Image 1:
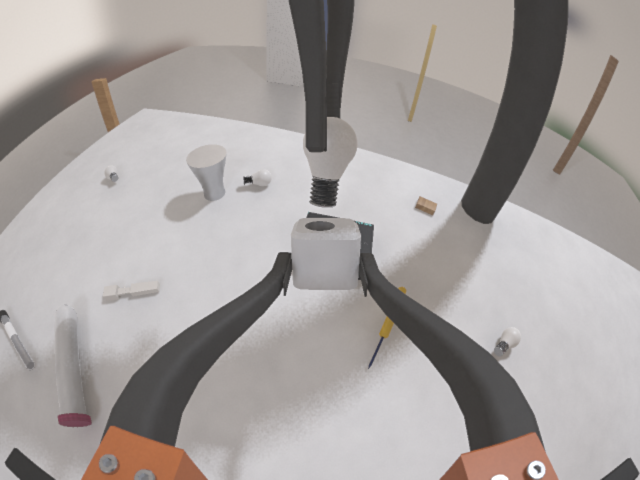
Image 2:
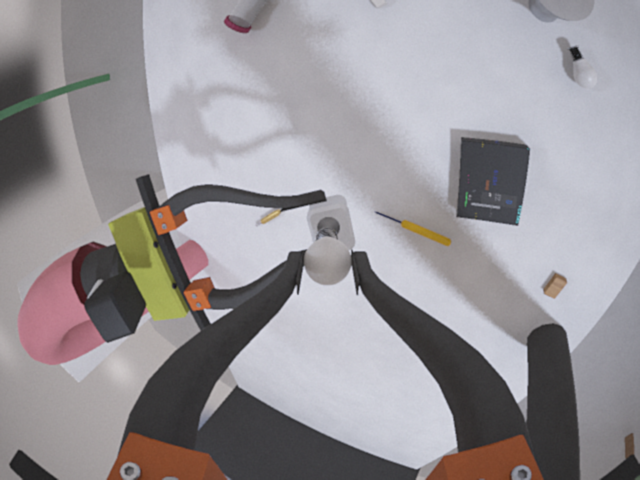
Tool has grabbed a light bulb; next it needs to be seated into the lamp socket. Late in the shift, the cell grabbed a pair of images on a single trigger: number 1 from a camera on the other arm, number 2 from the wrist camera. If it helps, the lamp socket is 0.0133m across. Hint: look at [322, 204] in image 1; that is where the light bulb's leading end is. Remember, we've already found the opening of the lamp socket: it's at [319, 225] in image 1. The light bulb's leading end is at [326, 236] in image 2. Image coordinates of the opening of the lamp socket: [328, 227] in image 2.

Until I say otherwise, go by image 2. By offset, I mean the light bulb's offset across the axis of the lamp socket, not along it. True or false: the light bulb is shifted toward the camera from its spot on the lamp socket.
False

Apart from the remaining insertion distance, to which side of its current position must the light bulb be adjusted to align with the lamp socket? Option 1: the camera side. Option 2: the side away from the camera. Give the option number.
1

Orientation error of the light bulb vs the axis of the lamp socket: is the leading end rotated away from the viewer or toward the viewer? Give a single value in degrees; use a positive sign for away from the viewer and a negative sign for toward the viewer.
-6.5
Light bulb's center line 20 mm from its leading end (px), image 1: [328, 157]
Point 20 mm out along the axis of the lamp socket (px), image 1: [320, 181]
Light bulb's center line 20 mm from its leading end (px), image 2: [327, 255]
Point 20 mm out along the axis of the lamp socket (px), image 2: [328, 240]
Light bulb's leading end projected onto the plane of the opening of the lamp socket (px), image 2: [326, 230]
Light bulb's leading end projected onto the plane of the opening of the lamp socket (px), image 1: [322, 226]

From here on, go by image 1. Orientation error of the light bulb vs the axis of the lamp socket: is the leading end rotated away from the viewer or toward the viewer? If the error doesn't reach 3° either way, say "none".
none
